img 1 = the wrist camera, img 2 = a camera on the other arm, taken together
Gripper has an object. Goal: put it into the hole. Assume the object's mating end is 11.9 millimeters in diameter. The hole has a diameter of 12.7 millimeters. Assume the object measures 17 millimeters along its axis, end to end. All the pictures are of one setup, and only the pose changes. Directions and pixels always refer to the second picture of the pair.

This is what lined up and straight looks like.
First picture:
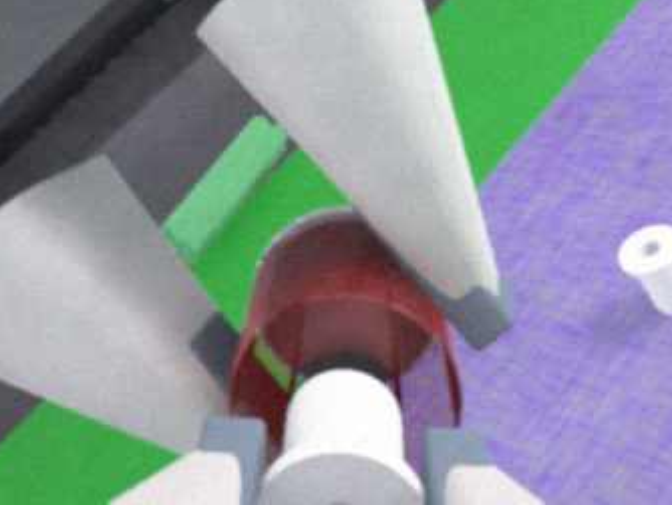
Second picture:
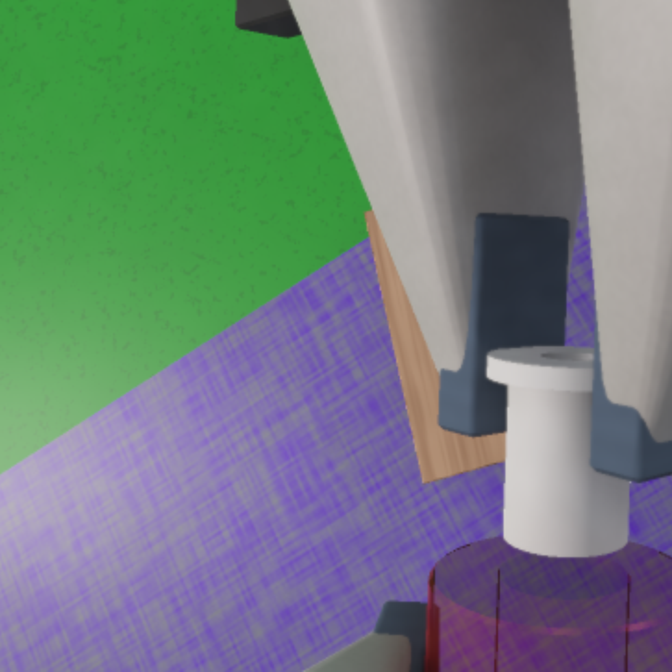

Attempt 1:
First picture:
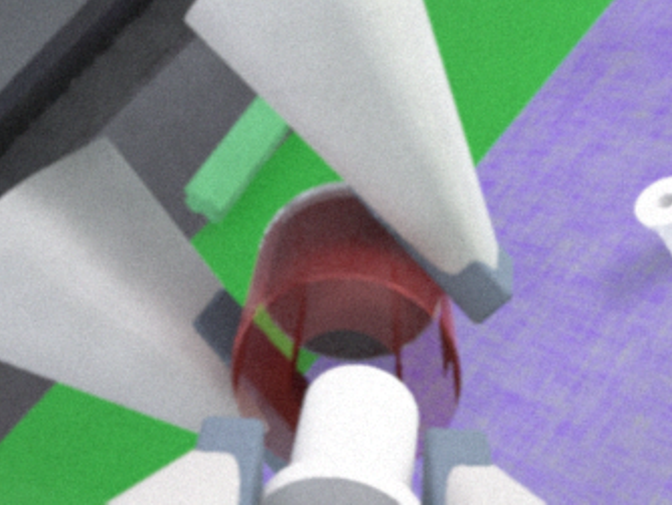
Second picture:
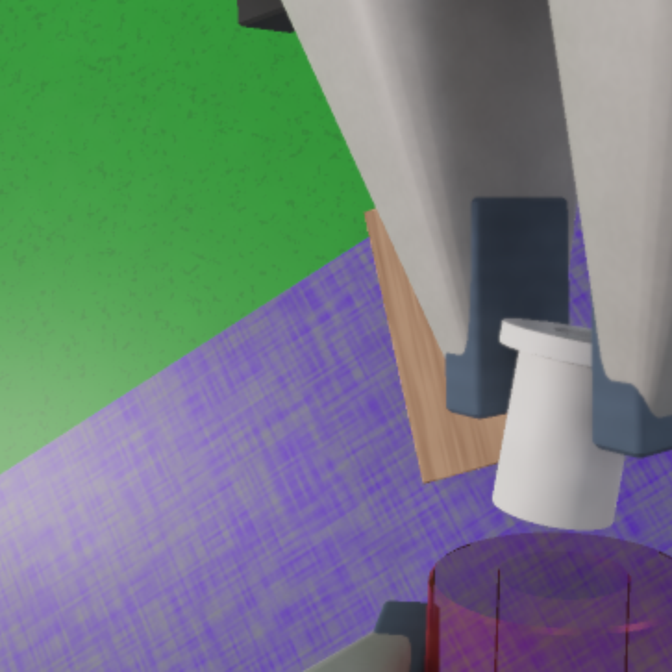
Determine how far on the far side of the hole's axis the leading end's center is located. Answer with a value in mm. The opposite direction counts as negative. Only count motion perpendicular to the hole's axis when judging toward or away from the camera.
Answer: 1.3

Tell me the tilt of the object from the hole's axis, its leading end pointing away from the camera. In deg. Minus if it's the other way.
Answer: -0.7
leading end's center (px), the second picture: x=552, y=508
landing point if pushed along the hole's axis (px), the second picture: x=550, y=568
